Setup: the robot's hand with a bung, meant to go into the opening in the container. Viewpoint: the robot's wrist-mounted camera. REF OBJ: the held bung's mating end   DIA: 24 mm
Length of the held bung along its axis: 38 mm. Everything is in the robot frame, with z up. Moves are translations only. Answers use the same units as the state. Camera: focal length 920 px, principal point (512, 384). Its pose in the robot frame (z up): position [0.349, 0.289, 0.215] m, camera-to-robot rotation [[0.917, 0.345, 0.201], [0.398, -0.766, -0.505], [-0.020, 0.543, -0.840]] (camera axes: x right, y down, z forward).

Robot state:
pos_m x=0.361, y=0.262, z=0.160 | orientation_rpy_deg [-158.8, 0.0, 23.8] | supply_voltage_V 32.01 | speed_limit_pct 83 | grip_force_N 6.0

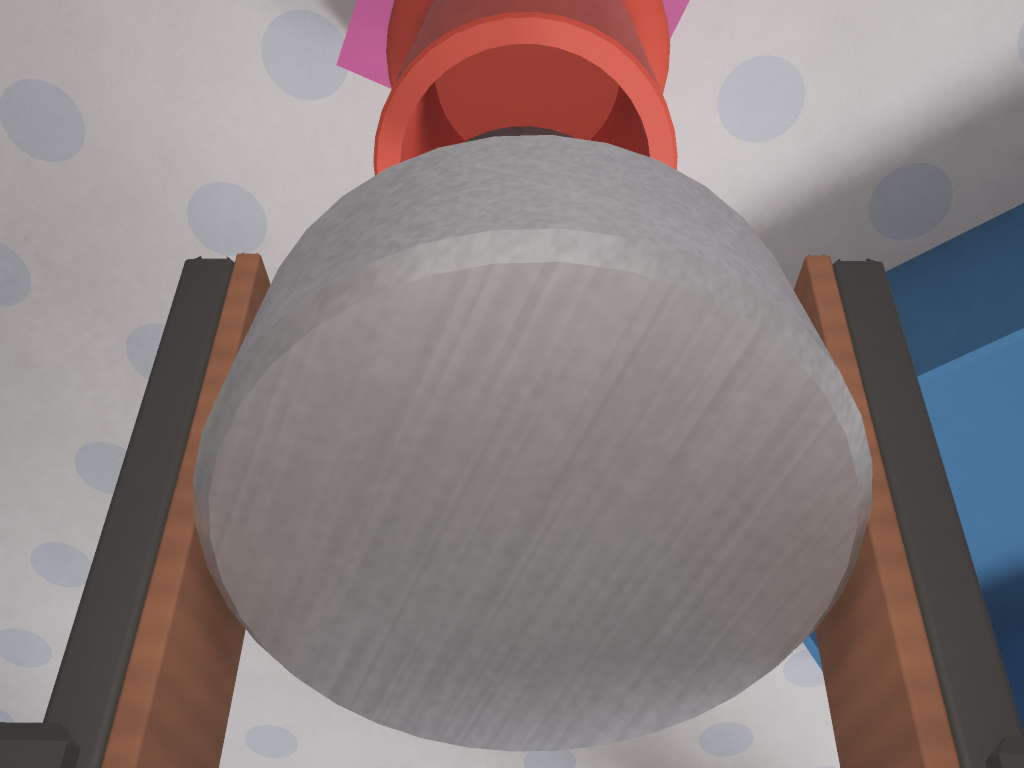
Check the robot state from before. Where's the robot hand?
x=0.361, y=0.262, z=0.160

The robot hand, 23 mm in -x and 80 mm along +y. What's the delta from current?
x=-0.023, y=0.080, z=0.000
